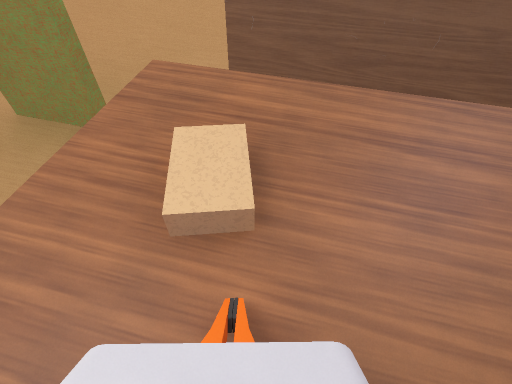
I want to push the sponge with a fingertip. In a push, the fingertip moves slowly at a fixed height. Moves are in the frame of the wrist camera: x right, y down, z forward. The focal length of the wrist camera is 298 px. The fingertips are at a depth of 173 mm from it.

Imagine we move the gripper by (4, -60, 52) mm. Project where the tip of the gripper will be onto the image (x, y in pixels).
(244, 198)

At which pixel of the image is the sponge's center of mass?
(211, 174)

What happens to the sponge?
It slides, and turns counterclockwise by about 15° (seen from above).
